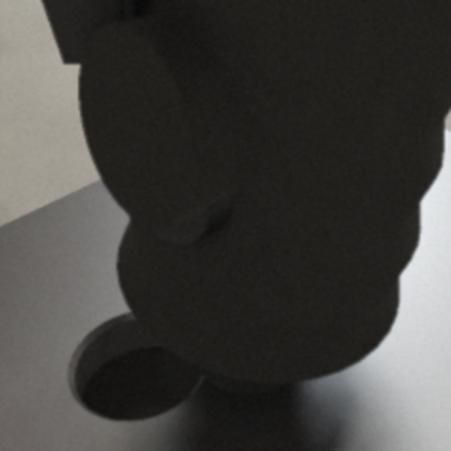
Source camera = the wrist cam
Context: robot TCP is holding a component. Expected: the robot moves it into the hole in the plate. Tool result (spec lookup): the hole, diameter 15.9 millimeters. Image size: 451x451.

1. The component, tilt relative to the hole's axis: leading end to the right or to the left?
Left
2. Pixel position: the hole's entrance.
(139, 361)
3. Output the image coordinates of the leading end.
(245, 343)
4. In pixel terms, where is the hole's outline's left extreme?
(73, 371)
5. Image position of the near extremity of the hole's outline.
(140, 415)
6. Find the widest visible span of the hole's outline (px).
133
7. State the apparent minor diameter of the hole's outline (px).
99
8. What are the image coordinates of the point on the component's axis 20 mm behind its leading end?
(271, 217)
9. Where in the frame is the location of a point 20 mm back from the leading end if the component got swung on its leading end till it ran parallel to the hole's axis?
(238, 215)
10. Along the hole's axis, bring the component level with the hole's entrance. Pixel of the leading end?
(245, 352)
